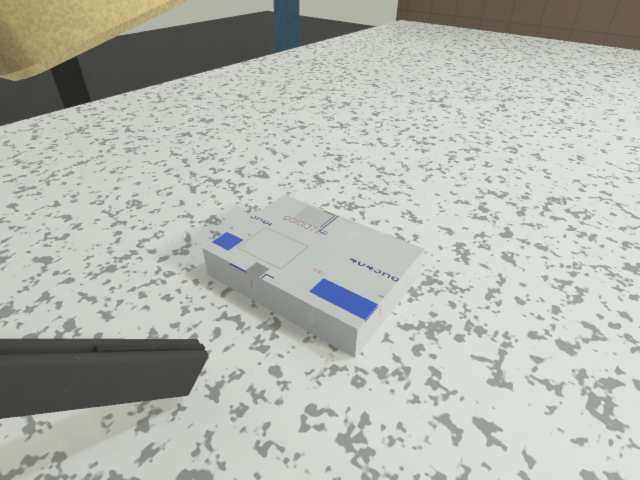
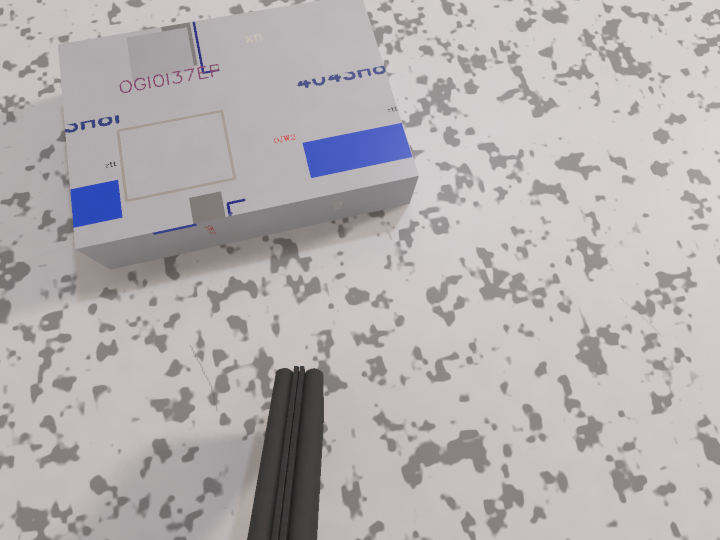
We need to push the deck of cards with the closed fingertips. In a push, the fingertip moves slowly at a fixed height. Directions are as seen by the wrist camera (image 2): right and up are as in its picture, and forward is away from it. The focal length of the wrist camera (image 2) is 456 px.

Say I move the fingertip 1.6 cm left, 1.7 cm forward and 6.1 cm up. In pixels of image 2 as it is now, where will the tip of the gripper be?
(250, 155)

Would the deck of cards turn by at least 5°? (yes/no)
no
